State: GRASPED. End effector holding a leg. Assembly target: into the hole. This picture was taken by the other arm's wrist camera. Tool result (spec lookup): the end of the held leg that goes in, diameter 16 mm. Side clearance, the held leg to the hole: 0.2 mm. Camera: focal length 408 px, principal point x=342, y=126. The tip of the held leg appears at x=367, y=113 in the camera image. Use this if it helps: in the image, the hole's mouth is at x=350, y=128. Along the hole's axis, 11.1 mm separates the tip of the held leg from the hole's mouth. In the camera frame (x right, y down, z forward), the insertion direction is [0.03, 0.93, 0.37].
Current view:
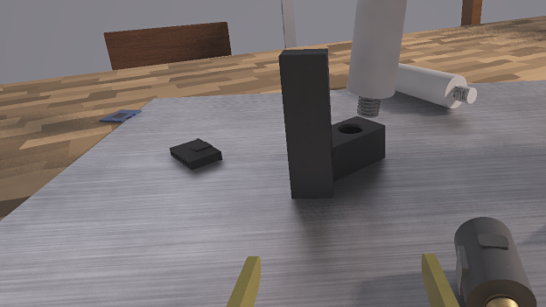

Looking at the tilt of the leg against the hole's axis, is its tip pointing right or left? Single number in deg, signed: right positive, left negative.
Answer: -7
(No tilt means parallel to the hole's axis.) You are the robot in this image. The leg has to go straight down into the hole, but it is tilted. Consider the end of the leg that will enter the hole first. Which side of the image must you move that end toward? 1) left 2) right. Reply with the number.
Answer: 2
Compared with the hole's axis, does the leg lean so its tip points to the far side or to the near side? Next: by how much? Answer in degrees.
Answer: far side, 4°
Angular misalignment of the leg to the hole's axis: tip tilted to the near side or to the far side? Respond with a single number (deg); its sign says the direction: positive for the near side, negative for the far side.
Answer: -4
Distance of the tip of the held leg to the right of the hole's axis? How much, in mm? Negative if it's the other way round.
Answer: +12
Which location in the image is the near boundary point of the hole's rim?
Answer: x=350, y=132
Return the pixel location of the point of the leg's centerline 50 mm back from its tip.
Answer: x=376, y=44
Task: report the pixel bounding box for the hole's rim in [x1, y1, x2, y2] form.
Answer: [339, 124, 362, 132]
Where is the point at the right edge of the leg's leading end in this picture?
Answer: x=377, y=114
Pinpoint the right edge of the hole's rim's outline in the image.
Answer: x=362, y=128
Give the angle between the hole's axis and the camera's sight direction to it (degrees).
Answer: 68°
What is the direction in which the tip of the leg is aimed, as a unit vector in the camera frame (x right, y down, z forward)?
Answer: [-0.09, 0.90, 0.43]
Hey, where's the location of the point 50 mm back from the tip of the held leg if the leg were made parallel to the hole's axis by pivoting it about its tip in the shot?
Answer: x=366, y=43
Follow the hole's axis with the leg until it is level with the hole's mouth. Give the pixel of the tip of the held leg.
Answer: x=367, y=128
